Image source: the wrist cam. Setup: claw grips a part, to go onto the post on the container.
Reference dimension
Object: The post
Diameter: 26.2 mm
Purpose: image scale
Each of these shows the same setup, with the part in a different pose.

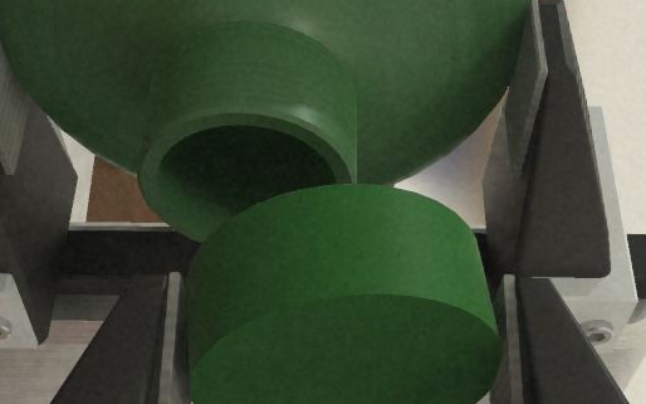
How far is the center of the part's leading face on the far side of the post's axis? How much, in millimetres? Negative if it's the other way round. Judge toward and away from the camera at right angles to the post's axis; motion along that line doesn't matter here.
-1.0
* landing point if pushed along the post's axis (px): (335, 188)

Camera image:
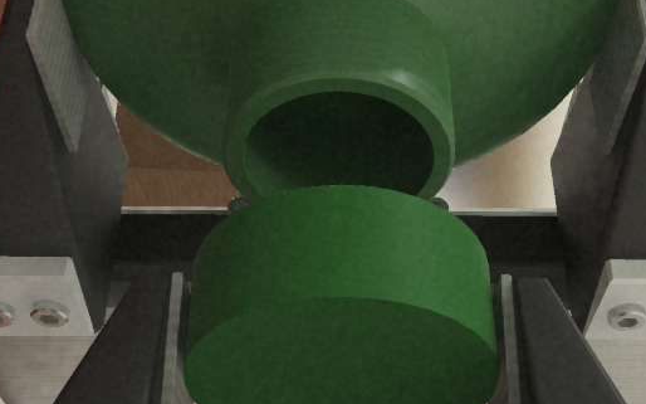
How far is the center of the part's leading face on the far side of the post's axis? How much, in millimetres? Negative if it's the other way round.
6.6
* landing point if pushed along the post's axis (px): (341, 200)

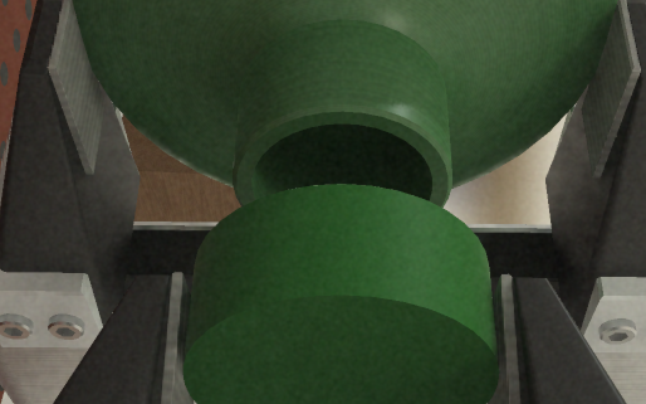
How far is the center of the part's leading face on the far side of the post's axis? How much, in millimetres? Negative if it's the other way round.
0.0
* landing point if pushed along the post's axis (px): (342, 188)

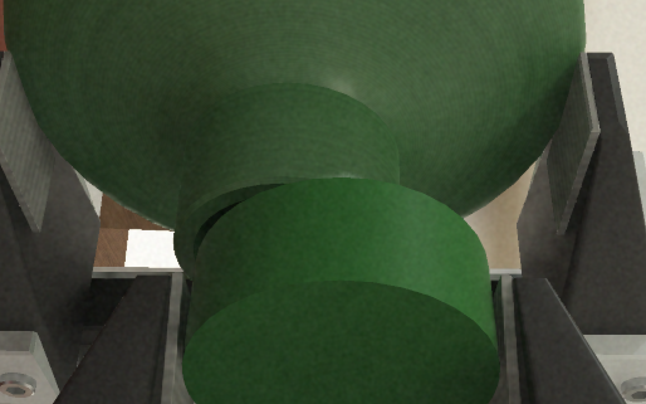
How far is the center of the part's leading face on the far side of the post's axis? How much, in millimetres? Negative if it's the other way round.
-0.8
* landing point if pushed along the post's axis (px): (341, 254)

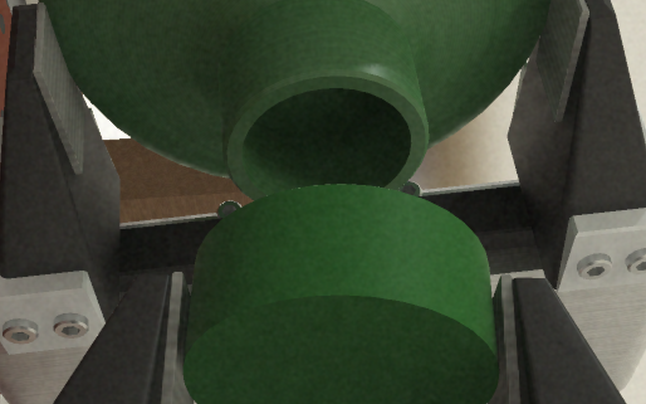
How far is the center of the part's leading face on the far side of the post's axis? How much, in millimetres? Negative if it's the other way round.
-2.5
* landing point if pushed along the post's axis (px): (321, 139)

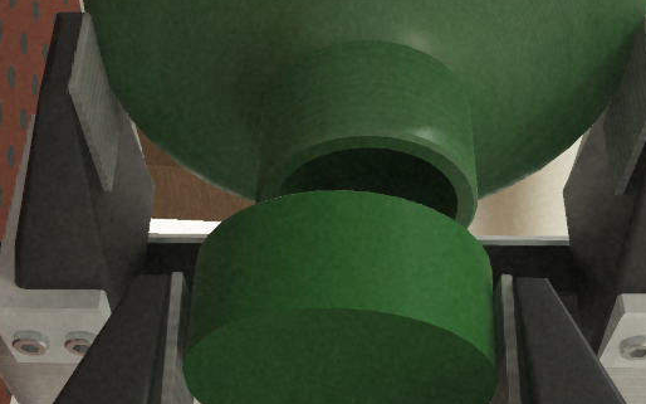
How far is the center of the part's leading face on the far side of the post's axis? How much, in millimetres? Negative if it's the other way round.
-0.9
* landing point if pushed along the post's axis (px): (344, 205)

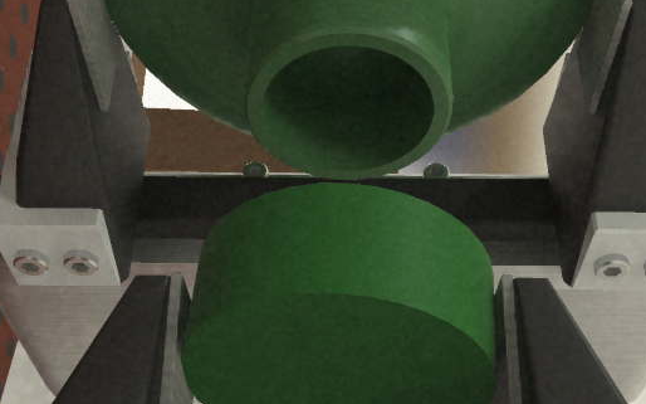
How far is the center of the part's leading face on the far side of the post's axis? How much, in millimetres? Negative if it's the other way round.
0.8
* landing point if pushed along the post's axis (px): (346, 117)

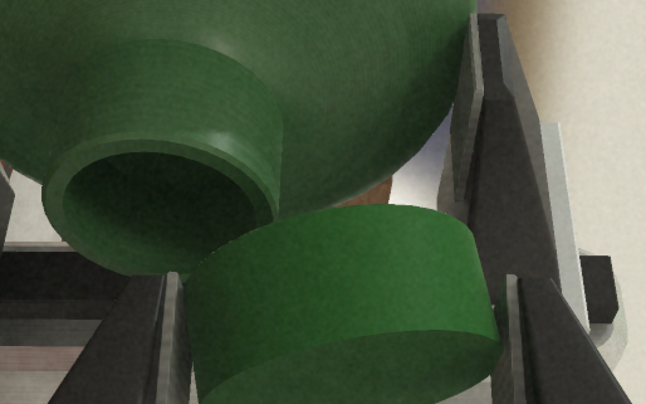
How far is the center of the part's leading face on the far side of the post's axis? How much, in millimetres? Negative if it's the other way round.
0.4
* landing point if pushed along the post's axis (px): (330, 235)
